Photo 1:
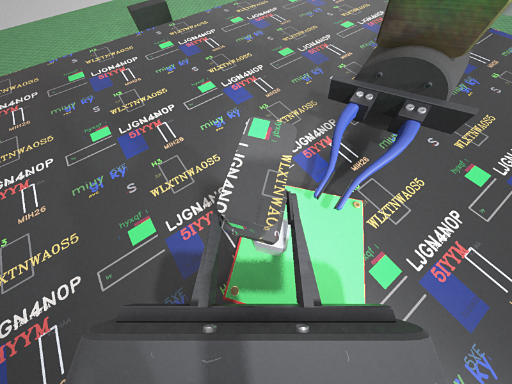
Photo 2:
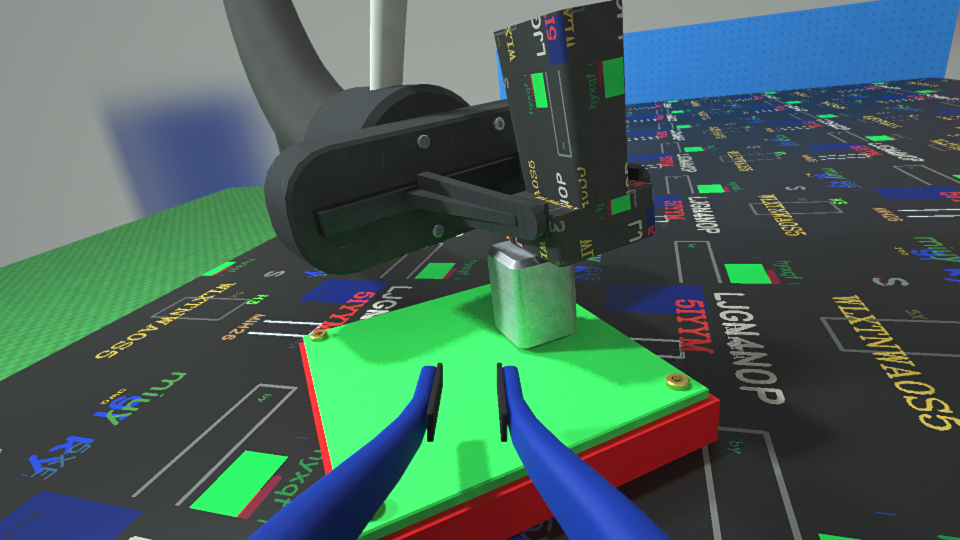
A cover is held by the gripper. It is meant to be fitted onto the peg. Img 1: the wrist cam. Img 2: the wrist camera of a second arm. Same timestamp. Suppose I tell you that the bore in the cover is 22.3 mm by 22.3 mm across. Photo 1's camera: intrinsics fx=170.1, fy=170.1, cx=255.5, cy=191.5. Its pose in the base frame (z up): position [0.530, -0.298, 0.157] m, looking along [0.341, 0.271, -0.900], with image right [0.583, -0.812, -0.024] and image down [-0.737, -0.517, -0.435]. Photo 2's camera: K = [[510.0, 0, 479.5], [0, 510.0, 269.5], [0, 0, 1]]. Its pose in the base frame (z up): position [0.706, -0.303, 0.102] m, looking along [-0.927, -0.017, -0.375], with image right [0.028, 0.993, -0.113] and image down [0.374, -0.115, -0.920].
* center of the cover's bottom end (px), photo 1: x=255, y=214
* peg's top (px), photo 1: x=272, y=231
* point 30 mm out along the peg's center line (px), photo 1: x=276, y=217
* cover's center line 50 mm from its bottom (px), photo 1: x=259, y=180
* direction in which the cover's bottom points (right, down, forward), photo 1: [-0.03, 0.39, 0.92]
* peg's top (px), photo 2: x=528, y=246
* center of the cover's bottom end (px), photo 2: x=579, y=237
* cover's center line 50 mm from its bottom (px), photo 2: x=557, y=65
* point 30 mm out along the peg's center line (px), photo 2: x=520, y=149
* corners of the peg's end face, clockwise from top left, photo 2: x=490, y=245, x=539, y=232, x=568, y=247, x=516, y=261
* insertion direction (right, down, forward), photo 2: [0.11, 0.92, 0.37]
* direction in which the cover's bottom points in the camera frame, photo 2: [0.19, 0.91, 0.37]
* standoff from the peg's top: 1.8 mm
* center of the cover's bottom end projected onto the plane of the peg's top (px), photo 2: x=579, y=243
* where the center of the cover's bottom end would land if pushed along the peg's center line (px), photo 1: x=255, y=215
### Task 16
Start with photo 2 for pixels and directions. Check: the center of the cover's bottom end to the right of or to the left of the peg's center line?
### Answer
right
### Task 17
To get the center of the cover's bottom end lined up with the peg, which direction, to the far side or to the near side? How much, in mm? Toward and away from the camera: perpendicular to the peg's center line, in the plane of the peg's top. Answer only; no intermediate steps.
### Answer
far side, 0.3 mm
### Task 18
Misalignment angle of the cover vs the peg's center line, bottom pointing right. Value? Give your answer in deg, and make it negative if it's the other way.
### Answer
4
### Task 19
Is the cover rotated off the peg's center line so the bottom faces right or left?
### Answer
right
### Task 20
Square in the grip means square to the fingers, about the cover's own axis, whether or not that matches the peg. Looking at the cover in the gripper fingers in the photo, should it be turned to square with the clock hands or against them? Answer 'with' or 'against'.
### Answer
against
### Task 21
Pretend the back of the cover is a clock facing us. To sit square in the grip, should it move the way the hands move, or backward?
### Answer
It should move backward, 15°.
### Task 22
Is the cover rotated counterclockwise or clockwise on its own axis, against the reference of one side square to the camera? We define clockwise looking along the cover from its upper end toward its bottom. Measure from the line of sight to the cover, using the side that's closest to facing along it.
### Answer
counterclockwise
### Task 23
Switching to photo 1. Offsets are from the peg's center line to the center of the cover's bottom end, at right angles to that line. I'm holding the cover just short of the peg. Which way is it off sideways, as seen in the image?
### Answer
Left.
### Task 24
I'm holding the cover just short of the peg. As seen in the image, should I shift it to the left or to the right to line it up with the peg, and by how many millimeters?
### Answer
To the right, 12.1 mm
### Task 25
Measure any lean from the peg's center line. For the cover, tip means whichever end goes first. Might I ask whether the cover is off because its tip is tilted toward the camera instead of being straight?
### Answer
No
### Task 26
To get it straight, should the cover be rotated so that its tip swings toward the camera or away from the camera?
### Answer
Toward the camera
